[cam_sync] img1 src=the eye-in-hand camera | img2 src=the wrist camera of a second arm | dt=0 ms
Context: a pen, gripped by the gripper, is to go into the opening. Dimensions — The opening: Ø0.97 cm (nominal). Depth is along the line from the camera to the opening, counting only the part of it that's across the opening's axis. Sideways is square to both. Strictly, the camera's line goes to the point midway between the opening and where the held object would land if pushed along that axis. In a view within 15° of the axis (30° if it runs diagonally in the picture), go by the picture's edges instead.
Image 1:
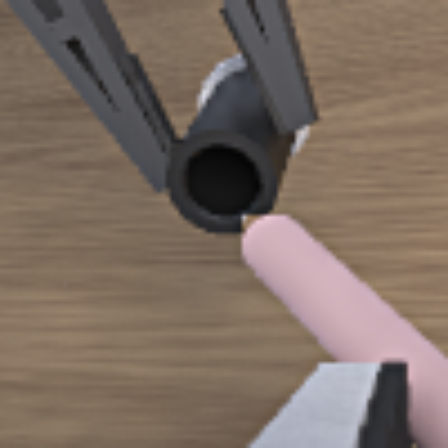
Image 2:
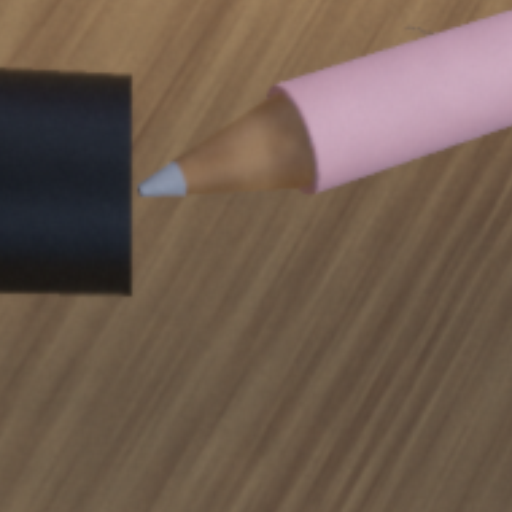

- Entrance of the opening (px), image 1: (222, 183)
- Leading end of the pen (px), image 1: (244, 216)
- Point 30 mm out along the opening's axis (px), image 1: (184, 263)
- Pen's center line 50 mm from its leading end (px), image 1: (391, 360)
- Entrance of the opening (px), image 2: (131, 186)
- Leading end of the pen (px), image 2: (139, 191)
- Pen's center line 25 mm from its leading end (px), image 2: (446, 89)
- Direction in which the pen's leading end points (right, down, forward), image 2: [-0.85, 0.37, -0.38]
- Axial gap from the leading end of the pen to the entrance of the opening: 0.5 mm
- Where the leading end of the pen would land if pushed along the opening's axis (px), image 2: (131, 190)
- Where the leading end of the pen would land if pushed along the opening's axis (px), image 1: (245, 215)
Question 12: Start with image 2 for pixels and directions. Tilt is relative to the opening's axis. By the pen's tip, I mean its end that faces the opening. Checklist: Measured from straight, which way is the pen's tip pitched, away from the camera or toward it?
The tip is pitched 14° toward the camera.
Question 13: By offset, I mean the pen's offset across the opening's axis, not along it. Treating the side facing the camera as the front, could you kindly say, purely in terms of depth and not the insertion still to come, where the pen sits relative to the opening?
Behind it
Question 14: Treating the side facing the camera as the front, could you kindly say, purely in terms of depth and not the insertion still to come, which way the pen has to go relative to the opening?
Toward the front
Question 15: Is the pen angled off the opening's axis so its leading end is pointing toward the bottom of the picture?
Yes
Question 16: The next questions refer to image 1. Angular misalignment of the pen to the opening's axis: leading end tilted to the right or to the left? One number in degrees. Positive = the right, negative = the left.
-22
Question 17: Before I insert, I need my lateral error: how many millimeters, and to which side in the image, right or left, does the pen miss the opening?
4.4 mm, right
